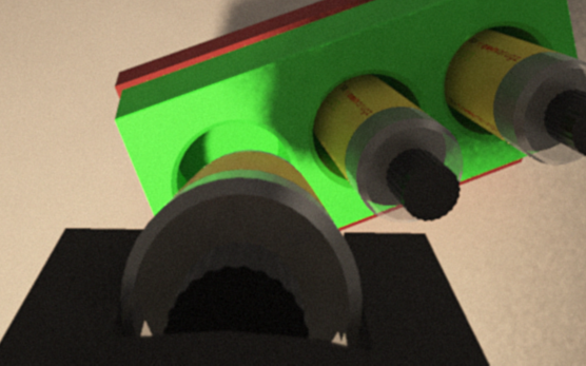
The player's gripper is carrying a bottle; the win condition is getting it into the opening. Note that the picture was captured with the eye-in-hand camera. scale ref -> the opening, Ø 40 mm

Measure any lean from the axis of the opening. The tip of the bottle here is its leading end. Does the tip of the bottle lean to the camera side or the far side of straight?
It leans to the far side, by 20°.
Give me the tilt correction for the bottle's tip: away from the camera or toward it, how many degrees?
Toward the camera, 20°
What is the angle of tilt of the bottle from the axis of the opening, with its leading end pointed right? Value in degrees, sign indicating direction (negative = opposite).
4
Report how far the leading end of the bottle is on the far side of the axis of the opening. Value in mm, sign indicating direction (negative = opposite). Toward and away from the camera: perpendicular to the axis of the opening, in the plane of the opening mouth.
-17.0
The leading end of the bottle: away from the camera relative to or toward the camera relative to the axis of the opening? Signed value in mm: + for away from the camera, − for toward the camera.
-17.0
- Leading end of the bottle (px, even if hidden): (250, 217)
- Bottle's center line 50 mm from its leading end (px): (243, 275)
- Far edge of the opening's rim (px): (250, 231)
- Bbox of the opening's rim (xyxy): [176, 125, 293, 234]
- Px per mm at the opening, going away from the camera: 2.7
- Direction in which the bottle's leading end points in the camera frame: [0.02, 0.11, 0.99]
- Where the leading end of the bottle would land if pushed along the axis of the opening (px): (226, 134)
